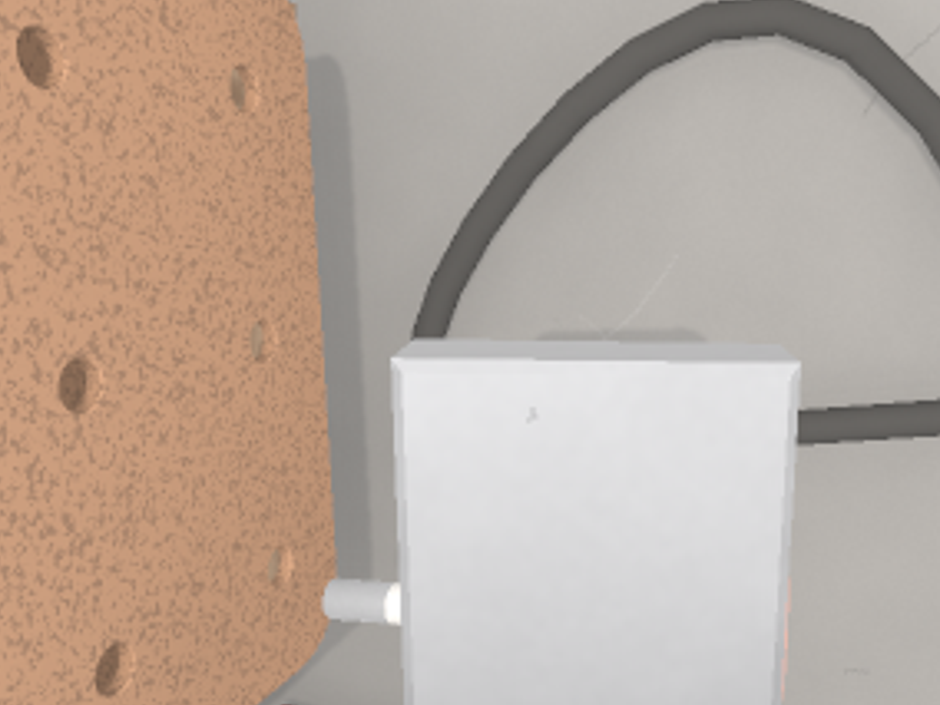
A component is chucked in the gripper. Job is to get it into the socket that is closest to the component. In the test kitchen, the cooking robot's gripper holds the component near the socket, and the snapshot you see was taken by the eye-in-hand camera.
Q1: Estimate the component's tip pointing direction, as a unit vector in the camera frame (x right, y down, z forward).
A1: [-0.98, -0.04, 0.21]
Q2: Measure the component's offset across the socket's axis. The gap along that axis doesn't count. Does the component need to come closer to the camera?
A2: No.
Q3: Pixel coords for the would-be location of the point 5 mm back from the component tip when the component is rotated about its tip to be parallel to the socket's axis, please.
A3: (363, 602)
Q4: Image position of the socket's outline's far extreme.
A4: (291, 567)
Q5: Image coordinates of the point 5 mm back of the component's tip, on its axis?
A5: (364, 600)
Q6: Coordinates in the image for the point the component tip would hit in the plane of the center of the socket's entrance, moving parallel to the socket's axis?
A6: (256, 589)
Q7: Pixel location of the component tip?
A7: (332, 598)
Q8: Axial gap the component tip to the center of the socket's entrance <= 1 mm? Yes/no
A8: No
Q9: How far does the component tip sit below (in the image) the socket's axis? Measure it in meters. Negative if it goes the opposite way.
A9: 0.0038
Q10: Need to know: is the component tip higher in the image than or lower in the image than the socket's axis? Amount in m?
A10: Lower, 0.0038 m
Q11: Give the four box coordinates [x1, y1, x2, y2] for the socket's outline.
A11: [268, 546, 291, 586]
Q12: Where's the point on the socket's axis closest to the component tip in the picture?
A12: (353, 574)
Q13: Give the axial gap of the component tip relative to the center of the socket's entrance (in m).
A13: 0.0124 m
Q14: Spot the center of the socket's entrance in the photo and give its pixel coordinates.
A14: (280, 566)
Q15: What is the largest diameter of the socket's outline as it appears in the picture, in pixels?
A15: 41 px
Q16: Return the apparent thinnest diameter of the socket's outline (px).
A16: 22 px
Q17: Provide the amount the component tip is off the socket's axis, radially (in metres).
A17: 0.0064 m
